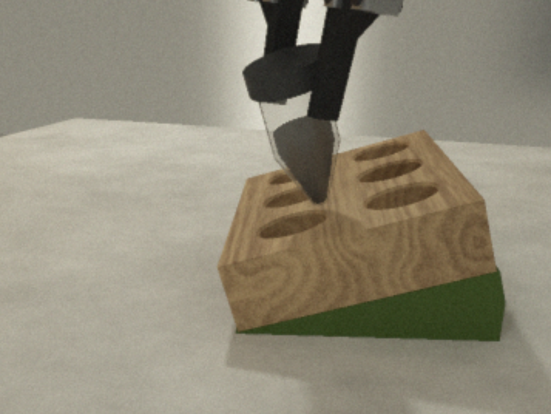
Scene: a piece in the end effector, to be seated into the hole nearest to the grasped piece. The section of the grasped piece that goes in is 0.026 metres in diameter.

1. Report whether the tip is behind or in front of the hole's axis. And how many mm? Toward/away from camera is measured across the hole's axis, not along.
7 mm behind
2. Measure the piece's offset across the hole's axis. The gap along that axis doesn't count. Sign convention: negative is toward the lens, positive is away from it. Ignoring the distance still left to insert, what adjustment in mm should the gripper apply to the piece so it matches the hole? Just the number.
-7
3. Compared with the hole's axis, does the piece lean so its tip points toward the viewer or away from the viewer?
away
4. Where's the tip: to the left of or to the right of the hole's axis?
right
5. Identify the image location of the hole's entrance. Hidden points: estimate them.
(292, 223)
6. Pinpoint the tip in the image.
(320, 201)
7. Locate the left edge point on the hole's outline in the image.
(258, 233)
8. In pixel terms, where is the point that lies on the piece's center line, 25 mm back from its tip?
(305, 143)
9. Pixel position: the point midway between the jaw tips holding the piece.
(295, 110)
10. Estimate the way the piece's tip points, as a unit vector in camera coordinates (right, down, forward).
[0.28, 0.79, 0.54]
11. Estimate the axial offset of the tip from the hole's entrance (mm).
3
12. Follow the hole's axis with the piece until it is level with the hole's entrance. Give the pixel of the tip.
(322, 209)
